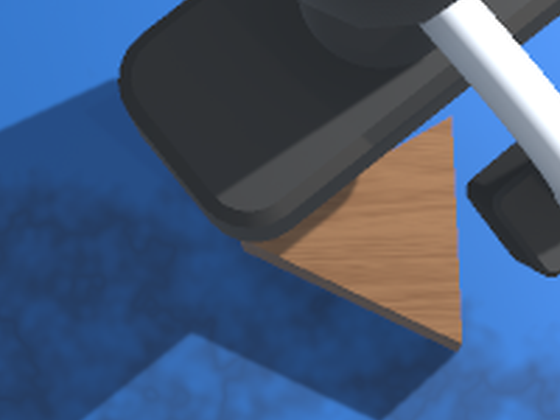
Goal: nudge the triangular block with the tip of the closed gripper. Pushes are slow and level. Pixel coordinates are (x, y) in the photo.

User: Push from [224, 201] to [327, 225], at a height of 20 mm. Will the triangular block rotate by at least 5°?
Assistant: Yes.
